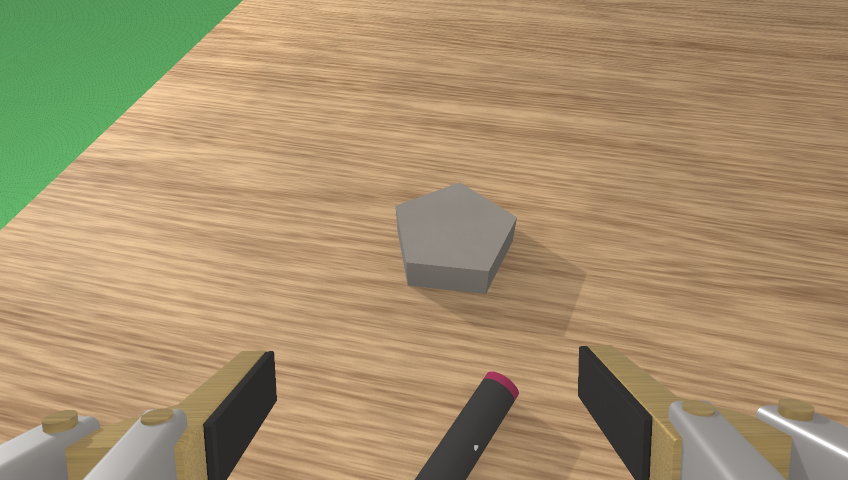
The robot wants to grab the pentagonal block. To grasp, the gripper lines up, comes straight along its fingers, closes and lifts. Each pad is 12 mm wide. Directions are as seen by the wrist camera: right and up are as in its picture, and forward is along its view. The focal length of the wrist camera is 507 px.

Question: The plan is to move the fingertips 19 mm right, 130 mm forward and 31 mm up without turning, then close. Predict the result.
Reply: The fingers miss it, and close on air.

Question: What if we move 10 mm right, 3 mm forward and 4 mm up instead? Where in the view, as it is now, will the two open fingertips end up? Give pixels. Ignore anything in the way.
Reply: [322, 356] and [616, 351]
